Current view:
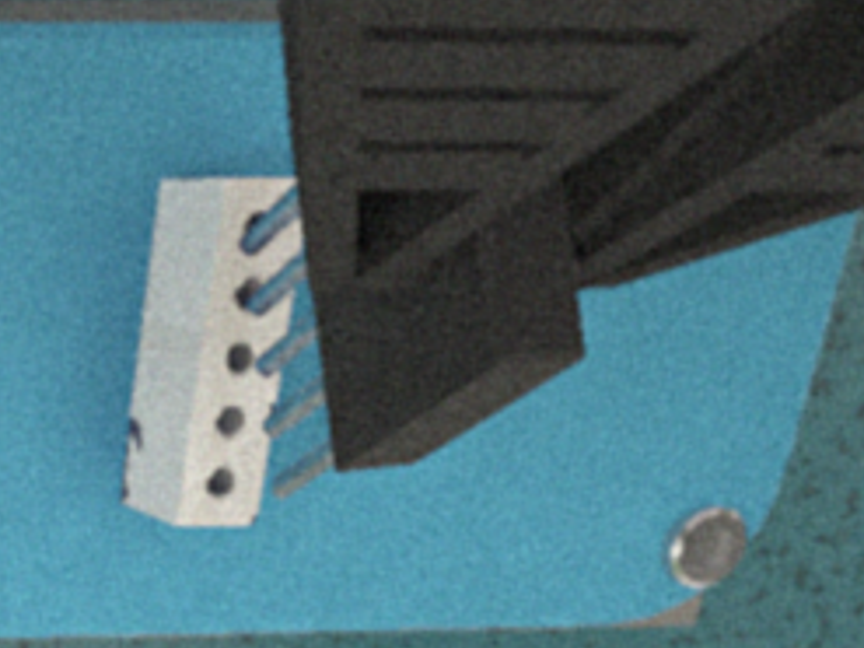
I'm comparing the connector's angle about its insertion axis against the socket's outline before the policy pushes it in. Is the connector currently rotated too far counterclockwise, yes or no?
Yes.
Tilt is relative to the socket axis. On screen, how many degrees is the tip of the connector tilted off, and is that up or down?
26°, down
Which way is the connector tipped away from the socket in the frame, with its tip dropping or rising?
dropping
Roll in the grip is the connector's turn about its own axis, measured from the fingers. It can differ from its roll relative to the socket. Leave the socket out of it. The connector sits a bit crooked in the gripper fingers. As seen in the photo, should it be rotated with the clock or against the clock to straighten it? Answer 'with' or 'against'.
with
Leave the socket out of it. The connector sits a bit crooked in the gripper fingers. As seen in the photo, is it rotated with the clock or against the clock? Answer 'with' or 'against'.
against
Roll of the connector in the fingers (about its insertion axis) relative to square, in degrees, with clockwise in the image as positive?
-5°
